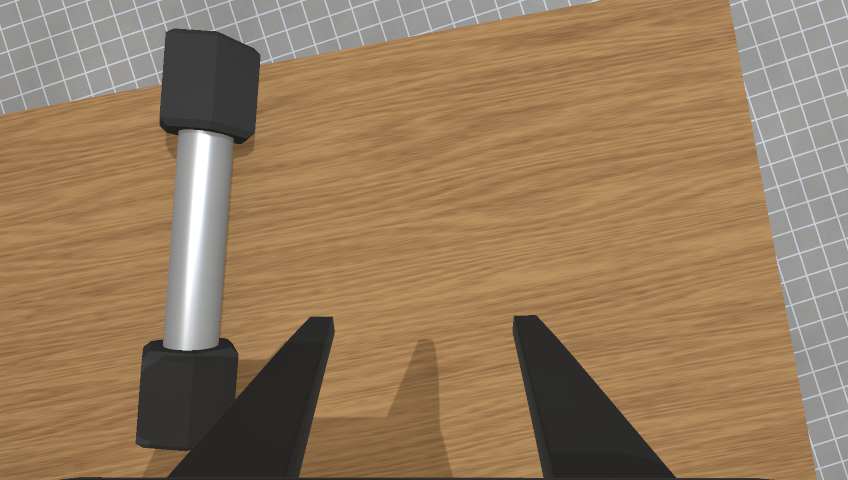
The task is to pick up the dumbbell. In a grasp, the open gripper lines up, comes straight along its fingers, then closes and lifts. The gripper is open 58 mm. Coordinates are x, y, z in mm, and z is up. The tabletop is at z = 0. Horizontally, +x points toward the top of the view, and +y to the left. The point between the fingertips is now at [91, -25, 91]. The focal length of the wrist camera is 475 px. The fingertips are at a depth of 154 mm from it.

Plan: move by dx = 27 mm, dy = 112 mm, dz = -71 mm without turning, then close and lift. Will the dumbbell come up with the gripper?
Yes.

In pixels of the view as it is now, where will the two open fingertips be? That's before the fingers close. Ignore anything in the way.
[131, 240] and [251, 239]
